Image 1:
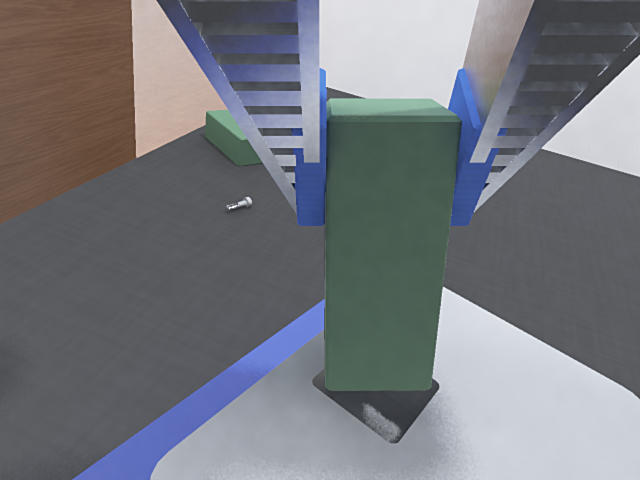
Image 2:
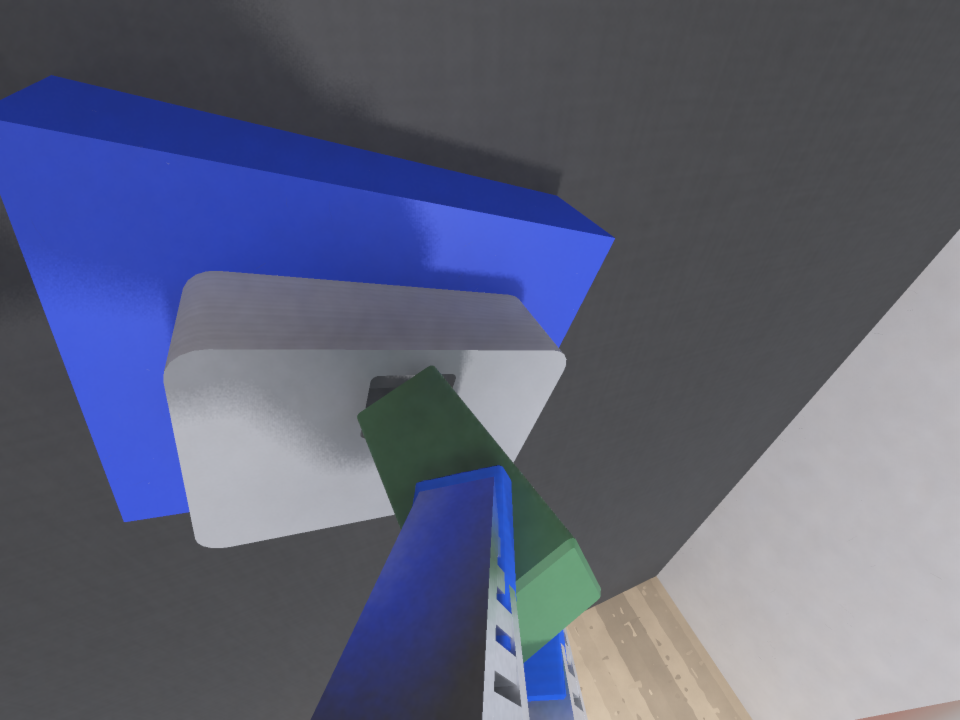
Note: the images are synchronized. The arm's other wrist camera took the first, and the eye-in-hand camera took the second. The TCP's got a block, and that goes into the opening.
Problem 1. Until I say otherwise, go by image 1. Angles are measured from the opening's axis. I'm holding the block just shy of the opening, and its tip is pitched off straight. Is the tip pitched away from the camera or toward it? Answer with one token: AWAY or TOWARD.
TOWARD
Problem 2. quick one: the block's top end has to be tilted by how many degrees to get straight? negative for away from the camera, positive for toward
+5°
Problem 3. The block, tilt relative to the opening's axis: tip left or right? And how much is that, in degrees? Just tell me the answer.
right, 13 deg
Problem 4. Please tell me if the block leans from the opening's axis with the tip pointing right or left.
right
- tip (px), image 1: x=373, y=359
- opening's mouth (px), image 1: x=377, y=383
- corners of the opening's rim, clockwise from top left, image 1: x=308, y=382, x=363, y=333, x=442, y=384, x=394, y=447
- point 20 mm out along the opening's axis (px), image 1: x=397, y=326
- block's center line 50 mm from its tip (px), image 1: x=383, y=164
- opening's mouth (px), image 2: x=408, y=406
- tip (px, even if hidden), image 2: x=414, y=416
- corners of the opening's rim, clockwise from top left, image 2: x=371, y=376, x=457, y=373, x=437, y=431, x=359, y=438
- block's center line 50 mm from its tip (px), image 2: x=501, y=559
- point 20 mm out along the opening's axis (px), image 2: x=427, y=460
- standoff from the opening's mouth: 7 mm
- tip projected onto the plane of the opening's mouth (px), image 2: x=408, y=399
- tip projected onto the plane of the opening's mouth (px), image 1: x=367, y=377
